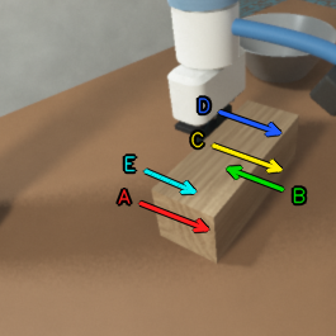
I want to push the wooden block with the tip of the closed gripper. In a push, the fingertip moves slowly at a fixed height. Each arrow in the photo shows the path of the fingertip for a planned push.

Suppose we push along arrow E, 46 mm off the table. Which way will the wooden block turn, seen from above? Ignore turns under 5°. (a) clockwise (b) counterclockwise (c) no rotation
b
